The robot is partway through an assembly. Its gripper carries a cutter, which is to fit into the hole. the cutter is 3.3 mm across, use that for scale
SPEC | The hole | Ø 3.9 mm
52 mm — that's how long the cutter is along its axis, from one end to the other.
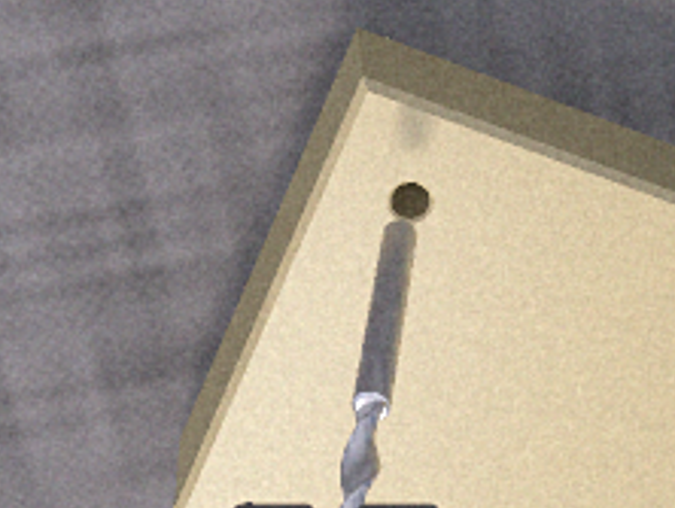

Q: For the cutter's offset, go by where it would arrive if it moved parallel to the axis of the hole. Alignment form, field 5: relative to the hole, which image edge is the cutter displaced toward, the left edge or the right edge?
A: Left edge

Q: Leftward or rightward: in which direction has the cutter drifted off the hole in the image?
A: Leftward

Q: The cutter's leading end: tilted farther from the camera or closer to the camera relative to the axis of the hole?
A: Closer

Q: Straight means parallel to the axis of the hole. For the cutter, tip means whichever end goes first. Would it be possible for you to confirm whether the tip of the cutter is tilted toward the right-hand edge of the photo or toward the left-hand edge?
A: It is tilted toward the right-hand edge.

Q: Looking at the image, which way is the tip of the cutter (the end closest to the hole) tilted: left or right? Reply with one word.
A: right
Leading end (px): [400, 231]
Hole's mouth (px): [410, 202]
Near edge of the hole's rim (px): [408, 184]
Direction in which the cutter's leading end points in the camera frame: [0.17, -0.49, 0.86]
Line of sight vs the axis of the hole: 26 degrees
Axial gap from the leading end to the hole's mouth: 7.1 mm
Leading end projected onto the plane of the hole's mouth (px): [396, 199]
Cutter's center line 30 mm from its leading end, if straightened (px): [422, 401]
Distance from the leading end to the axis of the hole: 1.4 mm
